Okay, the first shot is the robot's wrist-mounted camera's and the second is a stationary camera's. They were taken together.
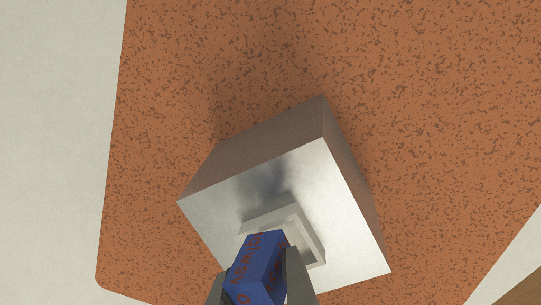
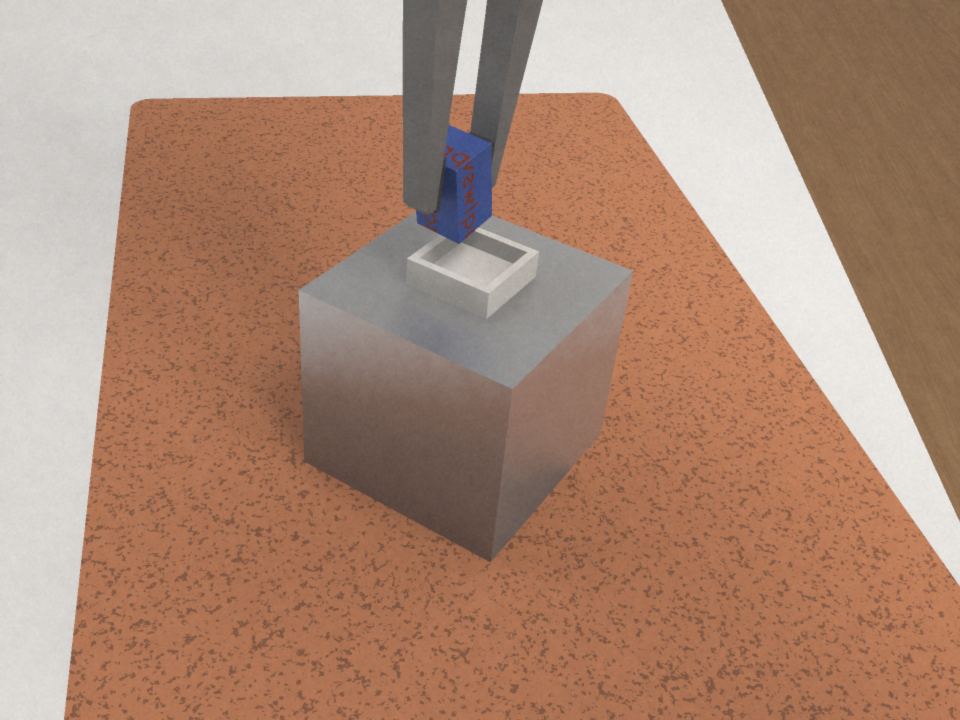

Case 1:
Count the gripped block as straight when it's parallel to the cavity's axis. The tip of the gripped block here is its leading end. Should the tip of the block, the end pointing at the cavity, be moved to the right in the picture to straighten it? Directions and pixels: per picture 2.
No
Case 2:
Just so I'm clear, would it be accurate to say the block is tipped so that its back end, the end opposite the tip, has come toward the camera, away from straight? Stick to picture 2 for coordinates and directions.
Yes
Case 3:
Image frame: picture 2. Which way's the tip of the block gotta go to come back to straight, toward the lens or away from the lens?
Toward
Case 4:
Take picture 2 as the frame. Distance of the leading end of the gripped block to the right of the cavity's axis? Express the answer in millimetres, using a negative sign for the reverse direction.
-6.9
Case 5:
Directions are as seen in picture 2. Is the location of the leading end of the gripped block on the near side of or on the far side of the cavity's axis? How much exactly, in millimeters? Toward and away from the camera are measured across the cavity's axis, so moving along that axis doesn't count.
5.6 mm to the far side
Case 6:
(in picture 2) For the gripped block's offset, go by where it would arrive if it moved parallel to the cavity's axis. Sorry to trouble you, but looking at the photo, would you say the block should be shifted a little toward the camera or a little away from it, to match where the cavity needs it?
toward
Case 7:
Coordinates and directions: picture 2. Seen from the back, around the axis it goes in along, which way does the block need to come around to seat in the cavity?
Counterclockwise
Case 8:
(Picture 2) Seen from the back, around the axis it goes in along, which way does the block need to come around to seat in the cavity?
Counterclockwise
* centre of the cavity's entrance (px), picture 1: (281, 249)
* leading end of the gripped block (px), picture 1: (272, 246)
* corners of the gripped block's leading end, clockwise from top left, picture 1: (247, 234), (281, 228), (297, 259), (263, 263)
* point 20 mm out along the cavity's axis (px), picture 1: (276, 281)
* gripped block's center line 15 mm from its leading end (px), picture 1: (261, 273)
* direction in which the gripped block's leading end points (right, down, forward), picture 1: [0.29, -0.48, 0.83]
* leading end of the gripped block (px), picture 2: (454, 219)
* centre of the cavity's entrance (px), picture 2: (474, 255)
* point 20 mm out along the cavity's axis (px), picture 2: (478, 198)
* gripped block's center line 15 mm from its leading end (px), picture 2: (452, 181)
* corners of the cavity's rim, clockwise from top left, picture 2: (419, 257), (462, 226), (527, 252), (486, 286)
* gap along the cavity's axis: 8.7 mm
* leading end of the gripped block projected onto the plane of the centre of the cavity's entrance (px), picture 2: (452, 243)
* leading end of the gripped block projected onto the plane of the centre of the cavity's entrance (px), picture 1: (275, 234)
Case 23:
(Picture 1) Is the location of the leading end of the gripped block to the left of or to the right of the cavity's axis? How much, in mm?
4.2 mm left
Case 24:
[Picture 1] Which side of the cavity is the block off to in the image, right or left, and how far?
Left, 4.2 mm
